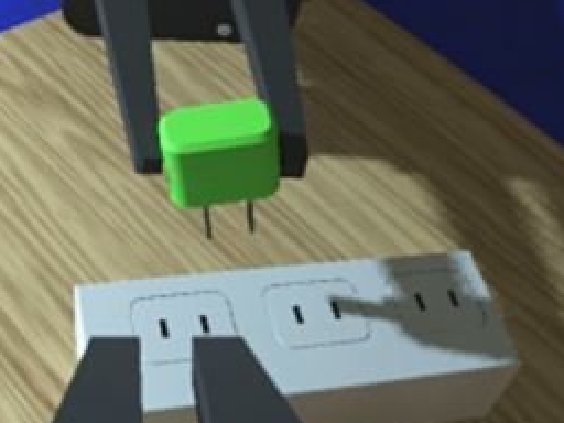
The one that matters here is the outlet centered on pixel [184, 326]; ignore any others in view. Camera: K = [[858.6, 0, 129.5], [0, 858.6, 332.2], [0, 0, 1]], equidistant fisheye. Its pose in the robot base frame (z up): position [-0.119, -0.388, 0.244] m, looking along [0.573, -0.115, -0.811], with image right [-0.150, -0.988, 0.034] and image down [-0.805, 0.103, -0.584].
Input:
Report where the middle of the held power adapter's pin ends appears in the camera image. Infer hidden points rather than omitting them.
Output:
(230, 229)

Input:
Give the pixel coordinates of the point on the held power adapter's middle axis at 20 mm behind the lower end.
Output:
(224, 178)

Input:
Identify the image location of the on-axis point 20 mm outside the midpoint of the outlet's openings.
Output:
(190, 285)

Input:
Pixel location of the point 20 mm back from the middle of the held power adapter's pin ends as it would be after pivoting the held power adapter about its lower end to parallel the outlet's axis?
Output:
(238, 181)

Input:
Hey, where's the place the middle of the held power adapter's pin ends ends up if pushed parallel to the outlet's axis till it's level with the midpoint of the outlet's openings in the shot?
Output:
(220, 280)

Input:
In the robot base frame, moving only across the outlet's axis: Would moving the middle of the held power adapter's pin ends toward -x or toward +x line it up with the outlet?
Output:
-x

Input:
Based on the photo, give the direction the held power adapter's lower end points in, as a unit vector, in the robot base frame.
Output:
[-0.09, -0.19, -0.98]

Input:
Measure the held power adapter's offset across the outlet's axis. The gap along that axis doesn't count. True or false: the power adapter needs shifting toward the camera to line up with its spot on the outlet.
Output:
True

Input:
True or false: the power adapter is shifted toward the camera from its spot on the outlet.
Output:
False

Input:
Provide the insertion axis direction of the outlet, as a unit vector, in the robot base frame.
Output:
[0.00, 0.00, -1.00]

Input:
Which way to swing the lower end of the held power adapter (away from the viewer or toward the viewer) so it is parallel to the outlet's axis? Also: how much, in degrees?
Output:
1.2° away

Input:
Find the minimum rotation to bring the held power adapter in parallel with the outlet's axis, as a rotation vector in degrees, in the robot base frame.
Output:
[11, -5, 0]

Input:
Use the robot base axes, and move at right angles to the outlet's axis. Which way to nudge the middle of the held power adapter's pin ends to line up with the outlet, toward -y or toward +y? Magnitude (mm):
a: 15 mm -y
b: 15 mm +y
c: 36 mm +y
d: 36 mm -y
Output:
b

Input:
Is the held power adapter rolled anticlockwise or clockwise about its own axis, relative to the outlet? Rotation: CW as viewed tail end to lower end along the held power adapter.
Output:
clockwise
